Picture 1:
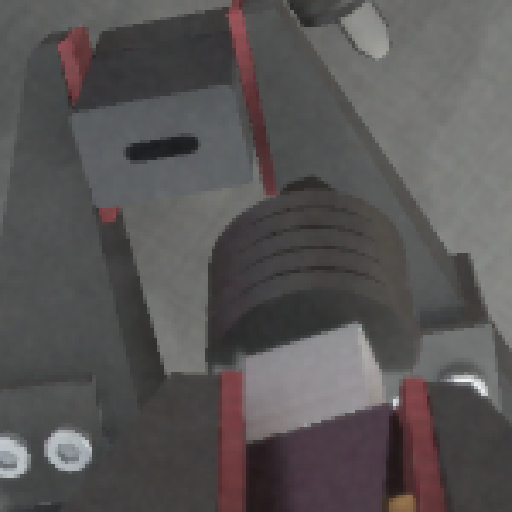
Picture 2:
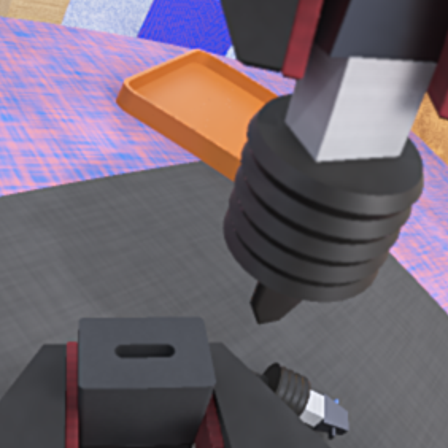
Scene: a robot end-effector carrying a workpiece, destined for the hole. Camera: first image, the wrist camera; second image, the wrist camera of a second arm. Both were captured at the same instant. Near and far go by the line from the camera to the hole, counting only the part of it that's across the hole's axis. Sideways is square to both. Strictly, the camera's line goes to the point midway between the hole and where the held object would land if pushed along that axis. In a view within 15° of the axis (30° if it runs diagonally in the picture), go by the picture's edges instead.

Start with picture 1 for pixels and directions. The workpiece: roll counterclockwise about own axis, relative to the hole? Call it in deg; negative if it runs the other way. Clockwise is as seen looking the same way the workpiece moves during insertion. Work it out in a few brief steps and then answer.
Across its leading end, its midline runs from (285, 187) to (316, 177)
Matched to the hole, that would run from (284, 185) to (317, 179)
So it's rolled about 11° counterclockwise
Answer: 11
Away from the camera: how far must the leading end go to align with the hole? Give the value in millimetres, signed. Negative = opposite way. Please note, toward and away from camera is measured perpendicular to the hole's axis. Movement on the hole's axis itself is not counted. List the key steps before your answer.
Picture 1: leading end at (300, 182), hole at (161, 148)
Picture 2: leading end at (268, 320), hole at (145, 350)
Let g be the gap along the axis, d the offset away from picture 1's camera, and s the offset to the right in picture 1
s ≈ 14.5 mm
In picture 1 it looks 0.7 mm out along the axis: 0.46 g + 0.88 d - 0.11 s = 0.7
In picture 2 it looks 5.8 mm out along the axis: 0.62 g - 0.78 d - 0.06 s = 5.8
Solving: g = 8.5 mm, d = -1.8 mm
Answer: 1.8
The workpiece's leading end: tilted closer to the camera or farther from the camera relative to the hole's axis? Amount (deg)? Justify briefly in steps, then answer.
Leading end at (300, 182)
30 mm back along its center line: (315, 389)
If it were straight, that would be at (307, 366)
The difference has a component of 23.6 px farther from the camera
At about 10.2 px/mm, that's 23.6 / 10.2 = 2.3 mm
Its tail end leans asin(2.3 / 30) = 4° that way, so its leading end points closer to the camera
Answer: 4° closer
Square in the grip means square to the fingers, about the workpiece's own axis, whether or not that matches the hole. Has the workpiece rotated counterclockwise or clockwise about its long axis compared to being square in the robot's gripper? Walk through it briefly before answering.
Across its leading end, its midline runs from (285, 187) to (316, 177)
Square in the fingers, that would run from (284, 181) to (317, 183)
So it's rolled about 26° counterclockwise
Answer: Counterclockwise
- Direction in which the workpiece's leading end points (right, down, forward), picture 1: [0.05, -0.55, 0.83]
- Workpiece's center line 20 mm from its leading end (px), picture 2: (321, 197)
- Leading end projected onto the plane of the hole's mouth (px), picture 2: (252, 361)
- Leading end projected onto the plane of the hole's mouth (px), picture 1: (299, 144)
